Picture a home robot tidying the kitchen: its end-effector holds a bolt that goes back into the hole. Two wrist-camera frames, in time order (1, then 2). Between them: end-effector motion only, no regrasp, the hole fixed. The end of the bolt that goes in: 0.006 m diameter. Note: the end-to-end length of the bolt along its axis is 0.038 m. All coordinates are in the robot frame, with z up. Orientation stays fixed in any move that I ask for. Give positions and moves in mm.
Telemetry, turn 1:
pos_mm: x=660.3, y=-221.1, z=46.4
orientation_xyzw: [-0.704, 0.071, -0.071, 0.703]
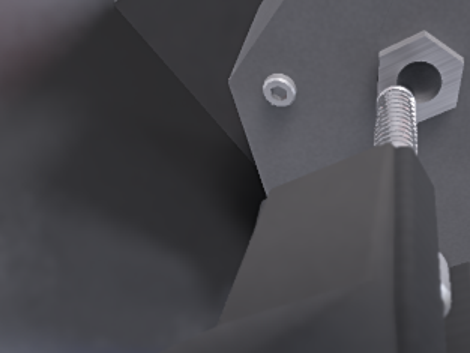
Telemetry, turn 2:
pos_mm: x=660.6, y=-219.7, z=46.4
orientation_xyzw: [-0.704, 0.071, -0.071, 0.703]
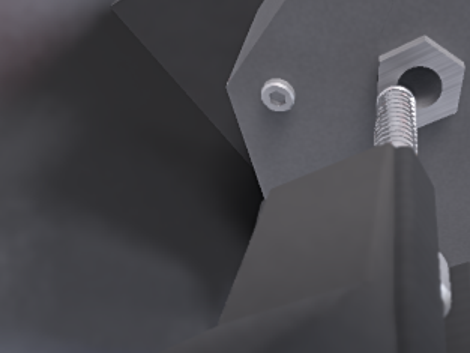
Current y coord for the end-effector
-219.7

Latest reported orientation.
[-0.704, 0.071, -0.071, 0.703]

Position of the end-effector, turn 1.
x=660.3, y=-221.1, z=46.4
